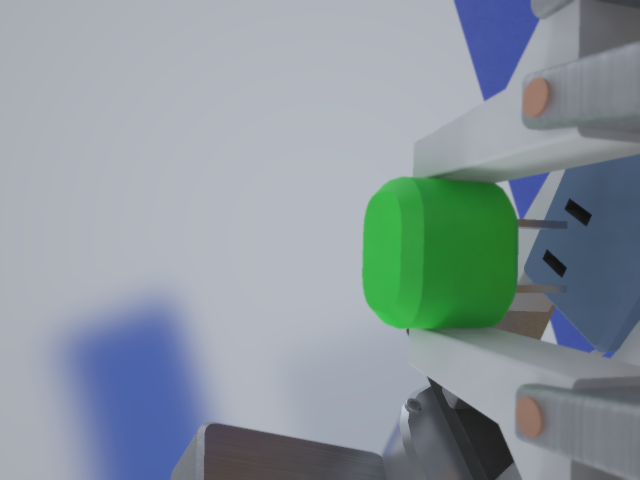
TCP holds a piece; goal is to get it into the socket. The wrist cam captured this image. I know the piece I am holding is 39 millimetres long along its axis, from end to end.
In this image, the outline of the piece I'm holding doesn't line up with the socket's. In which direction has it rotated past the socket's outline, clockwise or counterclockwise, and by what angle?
Counterclockwise, 32°.

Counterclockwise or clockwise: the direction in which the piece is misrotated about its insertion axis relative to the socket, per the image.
counterclockwise

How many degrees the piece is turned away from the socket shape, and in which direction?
32° counterclockwise

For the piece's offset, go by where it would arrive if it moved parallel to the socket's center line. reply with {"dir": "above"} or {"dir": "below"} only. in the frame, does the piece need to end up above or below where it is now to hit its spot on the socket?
{"dir": "above"}

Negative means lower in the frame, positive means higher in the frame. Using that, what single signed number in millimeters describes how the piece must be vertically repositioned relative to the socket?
+3.9 mm

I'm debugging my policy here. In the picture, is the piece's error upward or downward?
Downward

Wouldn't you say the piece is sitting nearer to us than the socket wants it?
Yes

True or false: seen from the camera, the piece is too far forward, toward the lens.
True

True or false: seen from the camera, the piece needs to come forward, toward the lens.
False
